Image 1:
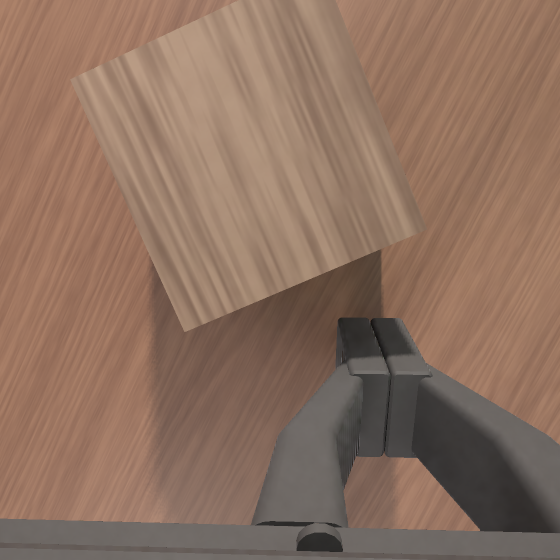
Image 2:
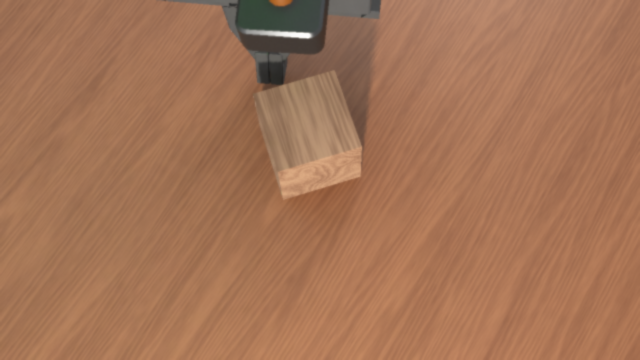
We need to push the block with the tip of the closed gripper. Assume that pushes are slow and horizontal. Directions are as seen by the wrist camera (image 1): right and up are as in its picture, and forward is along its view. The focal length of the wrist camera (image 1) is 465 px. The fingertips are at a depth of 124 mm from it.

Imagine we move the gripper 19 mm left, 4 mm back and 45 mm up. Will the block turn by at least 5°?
Yes

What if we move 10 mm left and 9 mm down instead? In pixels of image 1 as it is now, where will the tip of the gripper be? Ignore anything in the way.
(329, 386)

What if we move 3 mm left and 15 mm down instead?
(356, 411)

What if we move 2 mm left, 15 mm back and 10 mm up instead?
(369, 320)

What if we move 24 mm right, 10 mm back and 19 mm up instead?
(472, 284)
